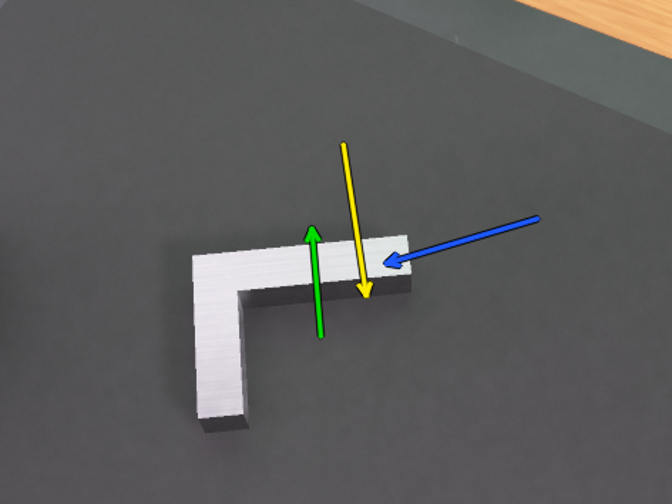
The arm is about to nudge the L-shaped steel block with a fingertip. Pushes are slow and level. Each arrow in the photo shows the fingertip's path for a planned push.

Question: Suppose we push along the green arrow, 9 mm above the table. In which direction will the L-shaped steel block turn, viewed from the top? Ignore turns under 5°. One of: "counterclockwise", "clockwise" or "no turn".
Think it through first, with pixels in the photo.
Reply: The push goes from (320, 336) to (311, 228).
In the photo, it goes mostly up.
The center of mass is at (273, 306).
The push's line passes right of the center of mass.
Pushing up, right of the center of mass, turns it counterclockwise.
Answer: counterclockwise
